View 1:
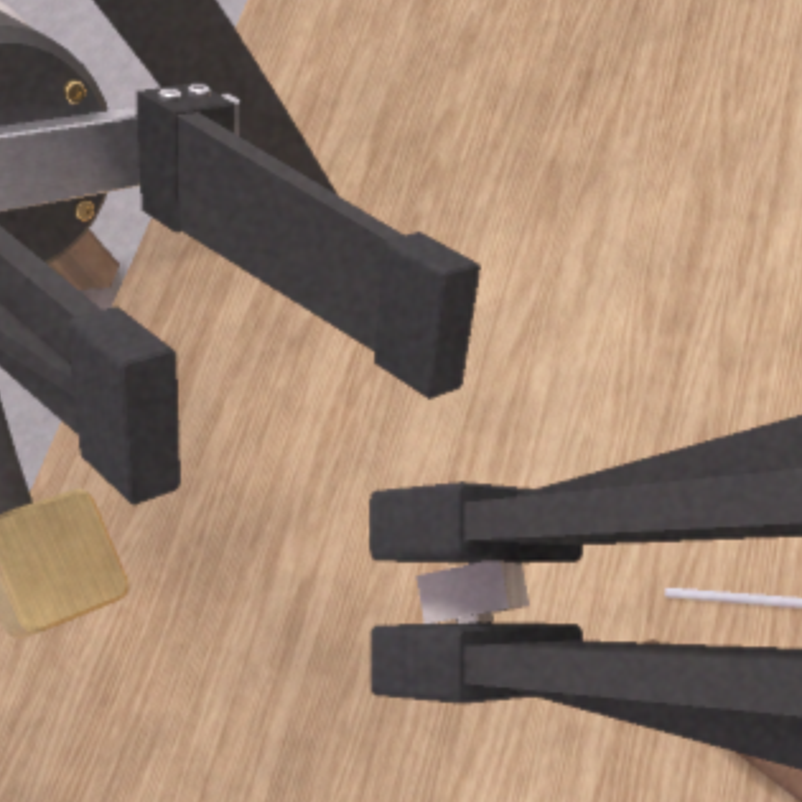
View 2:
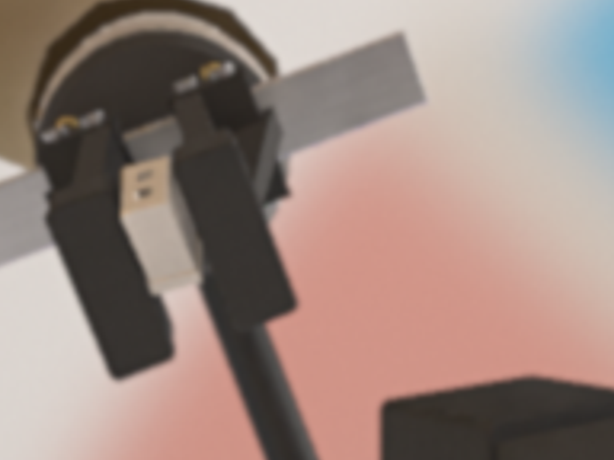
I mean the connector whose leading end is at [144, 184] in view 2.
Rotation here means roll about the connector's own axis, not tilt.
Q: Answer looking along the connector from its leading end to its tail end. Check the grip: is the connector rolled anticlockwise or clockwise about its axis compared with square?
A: clockwise
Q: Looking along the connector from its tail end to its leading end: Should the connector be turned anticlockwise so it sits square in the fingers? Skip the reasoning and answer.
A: no
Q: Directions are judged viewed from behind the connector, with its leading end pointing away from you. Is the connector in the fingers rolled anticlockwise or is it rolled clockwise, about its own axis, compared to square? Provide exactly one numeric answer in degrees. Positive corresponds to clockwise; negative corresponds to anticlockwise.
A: -11
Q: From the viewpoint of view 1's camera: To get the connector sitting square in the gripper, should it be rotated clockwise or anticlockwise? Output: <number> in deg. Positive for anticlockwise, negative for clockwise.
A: -11
